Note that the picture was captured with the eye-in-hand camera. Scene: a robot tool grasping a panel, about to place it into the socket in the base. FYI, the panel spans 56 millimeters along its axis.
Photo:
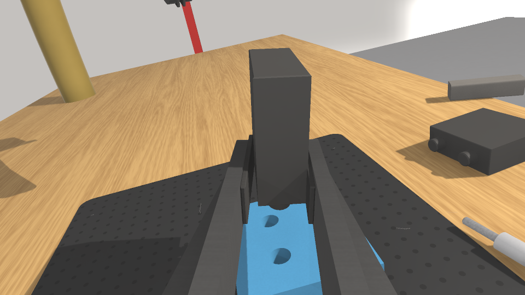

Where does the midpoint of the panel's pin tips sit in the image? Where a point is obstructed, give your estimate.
(276, 187)
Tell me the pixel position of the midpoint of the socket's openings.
(274, 237)
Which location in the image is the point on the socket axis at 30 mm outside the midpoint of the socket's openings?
(261, 181)
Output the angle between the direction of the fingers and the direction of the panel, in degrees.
90°
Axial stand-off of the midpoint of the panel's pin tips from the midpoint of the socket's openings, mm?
21.9 mm
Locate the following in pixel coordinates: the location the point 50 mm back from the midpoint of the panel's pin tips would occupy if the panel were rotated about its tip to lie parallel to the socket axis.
(253, 77)
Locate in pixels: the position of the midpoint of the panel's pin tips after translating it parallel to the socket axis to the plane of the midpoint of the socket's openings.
(284, 226)
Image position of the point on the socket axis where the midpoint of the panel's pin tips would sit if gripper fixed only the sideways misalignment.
(265, 197)
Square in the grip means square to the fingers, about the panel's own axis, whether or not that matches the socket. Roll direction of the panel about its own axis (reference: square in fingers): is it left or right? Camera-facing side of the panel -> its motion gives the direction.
right
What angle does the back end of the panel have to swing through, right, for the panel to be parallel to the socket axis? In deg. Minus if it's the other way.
-9
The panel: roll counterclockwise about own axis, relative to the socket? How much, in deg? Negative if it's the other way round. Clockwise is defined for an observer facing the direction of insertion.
-6
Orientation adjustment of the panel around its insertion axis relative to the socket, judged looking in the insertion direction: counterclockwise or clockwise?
counterclockwise
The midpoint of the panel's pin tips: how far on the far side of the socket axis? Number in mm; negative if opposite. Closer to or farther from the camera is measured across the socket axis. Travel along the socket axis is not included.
6.0
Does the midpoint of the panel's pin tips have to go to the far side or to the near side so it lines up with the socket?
near side
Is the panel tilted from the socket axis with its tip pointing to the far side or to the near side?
far side
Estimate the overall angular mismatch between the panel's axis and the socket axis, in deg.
10°
